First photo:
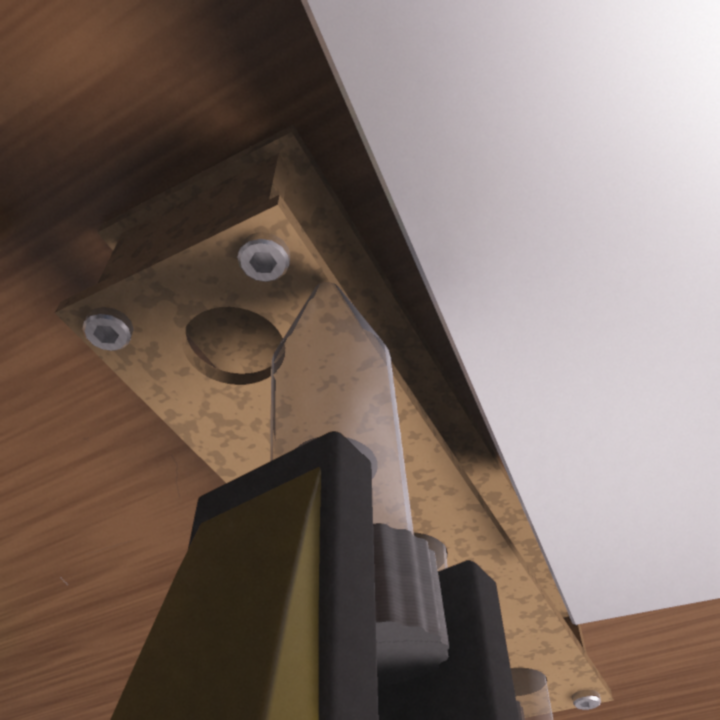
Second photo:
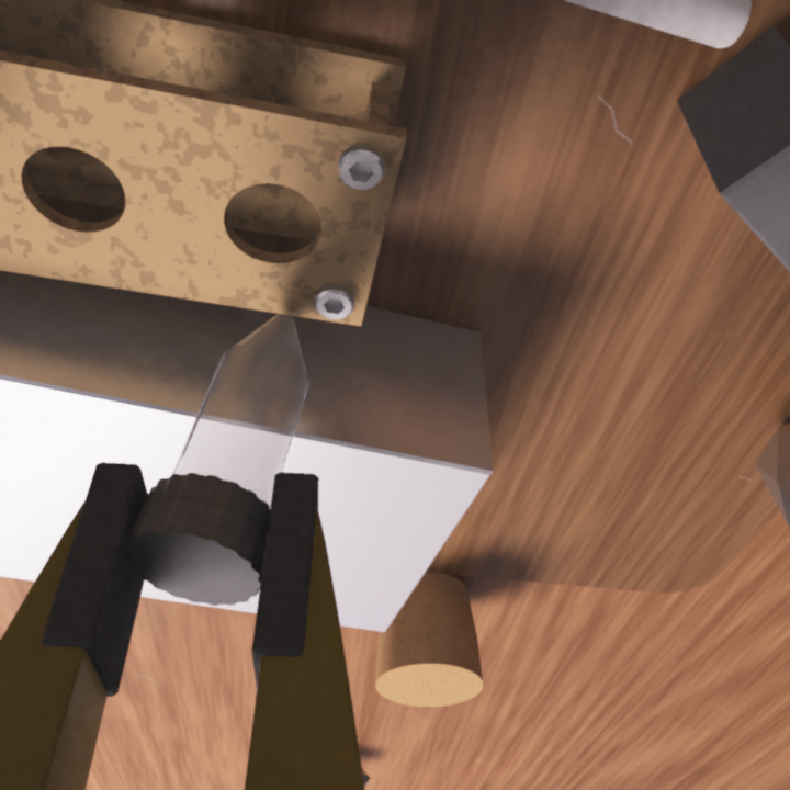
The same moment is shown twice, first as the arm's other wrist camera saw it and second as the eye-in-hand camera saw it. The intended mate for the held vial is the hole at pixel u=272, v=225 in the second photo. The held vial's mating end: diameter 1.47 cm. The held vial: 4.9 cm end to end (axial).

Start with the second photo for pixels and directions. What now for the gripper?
Tilt the held vial's tail end 8° right, pivoting on its tip. Move the held vial 0.4 cm left and 1.8 cm towards the camera. Then slide it straight in.
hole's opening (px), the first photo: (233, 347)
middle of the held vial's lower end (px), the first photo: (326, 292)
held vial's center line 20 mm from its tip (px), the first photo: (333, 408)
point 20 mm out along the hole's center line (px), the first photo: (211, 449)
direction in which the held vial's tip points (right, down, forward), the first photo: [-0.07, -0.74, 0.67]
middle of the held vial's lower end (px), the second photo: (284, 321)
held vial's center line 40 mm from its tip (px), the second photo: (213, 513)
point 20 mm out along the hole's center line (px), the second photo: (257, 311)
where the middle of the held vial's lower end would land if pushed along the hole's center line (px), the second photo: (285, 313)
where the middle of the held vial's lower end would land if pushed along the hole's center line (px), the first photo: (327, 282)
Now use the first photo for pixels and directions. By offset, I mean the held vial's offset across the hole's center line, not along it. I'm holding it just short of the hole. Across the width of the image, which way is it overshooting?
To the right.
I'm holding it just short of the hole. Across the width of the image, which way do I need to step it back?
To the left.
